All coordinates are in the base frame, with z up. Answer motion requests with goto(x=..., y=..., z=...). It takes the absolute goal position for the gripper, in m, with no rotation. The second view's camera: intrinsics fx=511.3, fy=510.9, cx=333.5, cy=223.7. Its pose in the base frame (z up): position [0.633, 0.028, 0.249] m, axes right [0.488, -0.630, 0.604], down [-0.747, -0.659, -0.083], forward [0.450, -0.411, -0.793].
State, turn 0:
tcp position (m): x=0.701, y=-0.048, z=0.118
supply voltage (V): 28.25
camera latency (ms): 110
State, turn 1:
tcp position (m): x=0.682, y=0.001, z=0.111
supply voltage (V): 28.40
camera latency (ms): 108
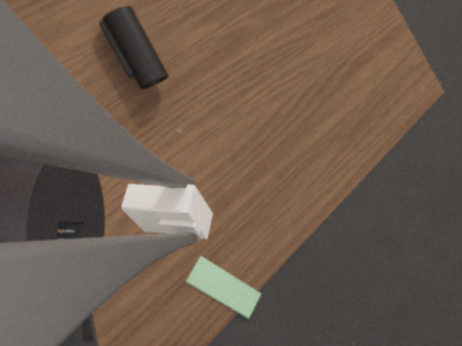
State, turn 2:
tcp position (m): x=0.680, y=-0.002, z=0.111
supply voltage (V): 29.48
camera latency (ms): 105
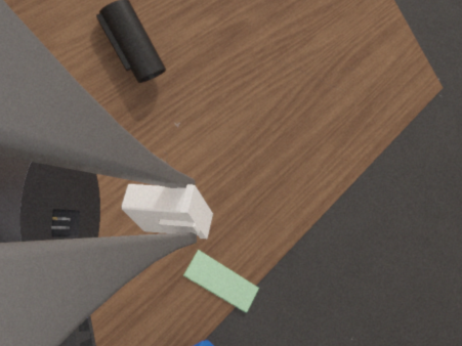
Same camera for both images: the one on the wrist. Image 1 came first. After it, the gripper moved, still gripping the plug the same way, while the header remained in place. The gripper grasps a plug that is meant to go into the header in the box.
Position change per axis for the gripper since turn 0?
x=-0.021, y=0.046, z=-0.007
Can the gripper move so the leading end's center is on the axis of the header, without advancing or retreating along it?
goto(x=0.677, y=-0.006, z=0.109)
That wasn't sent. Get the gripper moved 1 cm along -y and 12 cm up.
goto(x=0.680, y=-0.012, z=0.231)
